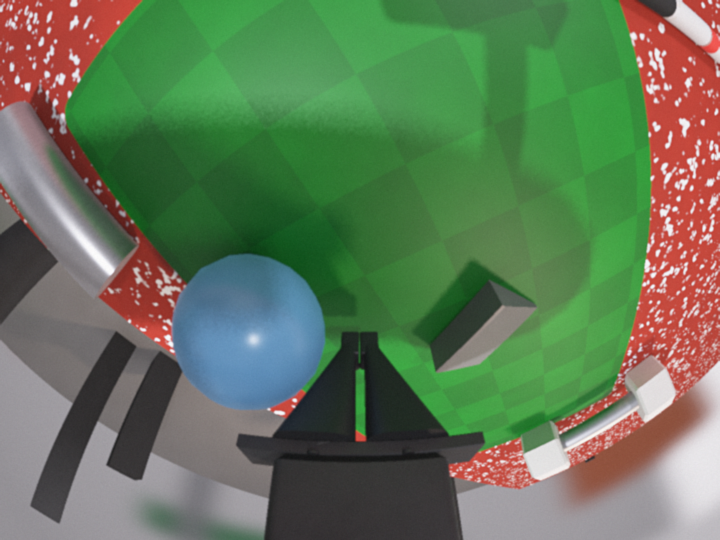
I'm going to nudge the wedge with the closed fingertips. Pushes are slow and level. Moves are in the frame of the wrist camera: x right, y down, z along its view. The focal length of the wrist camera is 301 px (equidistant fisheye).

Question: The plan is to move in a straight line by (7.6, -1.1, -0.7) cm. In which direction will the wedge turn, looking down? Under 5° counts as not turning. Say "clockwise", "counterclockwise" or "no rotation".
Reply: clockwise
